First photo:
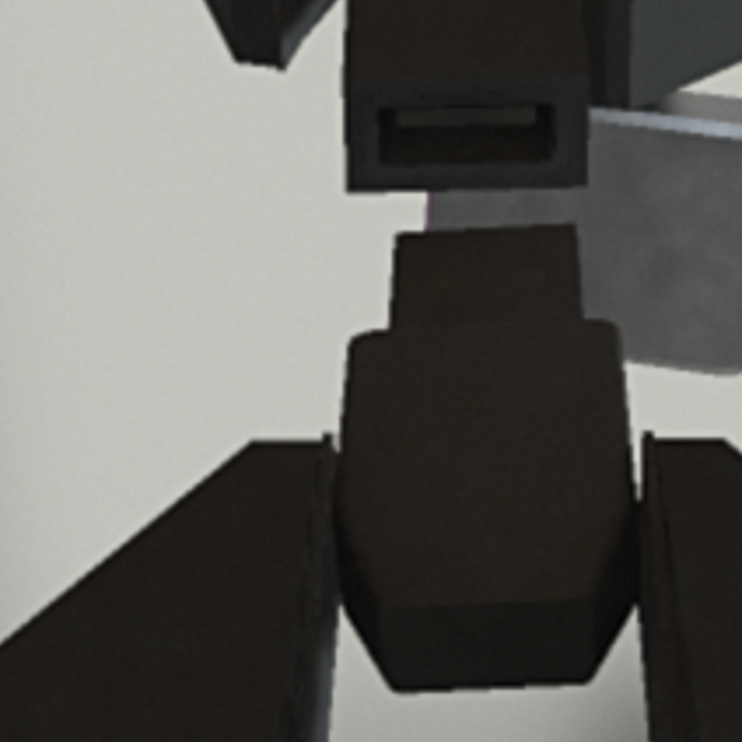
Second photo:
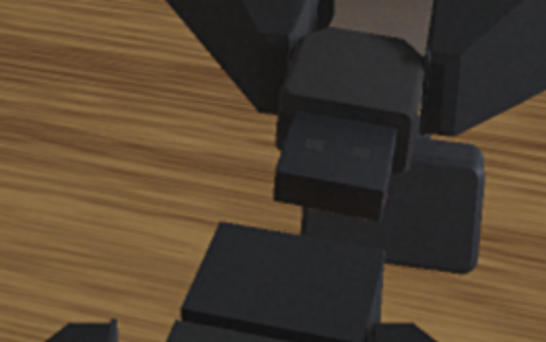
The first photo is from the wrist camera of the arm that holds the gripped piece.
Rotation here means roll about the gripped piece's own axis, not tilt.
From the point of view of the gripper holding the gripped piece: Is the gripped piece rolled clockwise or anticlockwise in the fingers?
anticlockwise
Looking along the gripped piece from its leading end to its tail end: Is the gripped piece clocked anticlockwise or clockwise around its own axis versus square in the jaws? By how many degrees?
3 degrees clockwise
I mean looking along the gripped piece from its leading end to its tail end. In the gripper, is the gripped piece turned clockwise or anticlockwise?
clockwise
